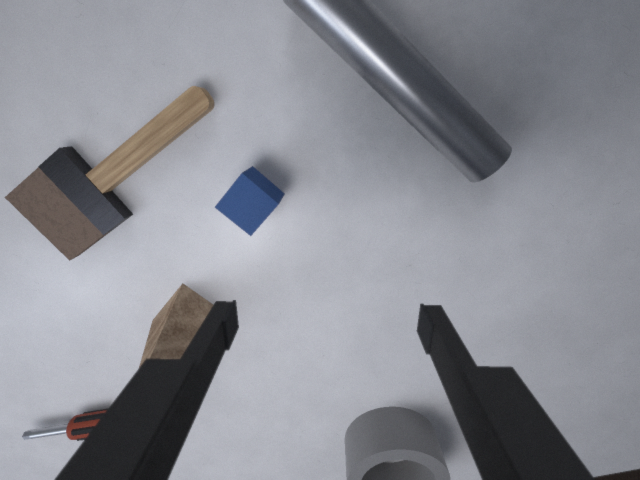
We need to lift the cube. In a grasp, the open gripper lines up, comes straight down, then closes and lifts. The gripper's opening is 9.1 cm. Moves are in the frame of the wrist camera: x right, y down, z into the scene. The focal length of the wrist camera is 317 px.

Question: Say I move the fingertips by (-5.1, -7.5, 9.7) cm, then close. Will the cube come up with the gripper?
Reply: Yes

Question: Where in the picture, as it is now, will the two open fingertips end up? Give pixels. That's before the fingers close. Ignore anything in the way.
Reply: (205, 193) and (317, 194)

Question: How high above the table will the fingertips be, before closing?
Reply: 0.8 cm
